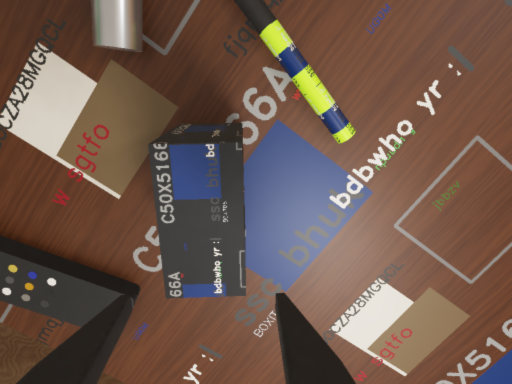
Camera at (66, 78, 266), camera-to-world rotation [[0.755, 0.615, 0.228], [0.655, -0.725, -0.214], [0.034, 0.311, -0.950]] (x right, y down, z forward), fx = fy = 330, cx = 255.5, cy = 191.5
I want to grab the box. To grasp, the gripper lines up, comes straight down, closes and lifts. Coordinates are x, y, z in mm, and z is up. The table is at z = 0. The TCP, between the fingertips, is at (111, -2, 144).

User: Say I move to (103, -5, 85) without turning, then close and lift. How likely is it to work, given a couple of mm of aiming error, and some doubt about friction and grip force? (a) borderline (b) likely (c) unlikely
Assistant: a
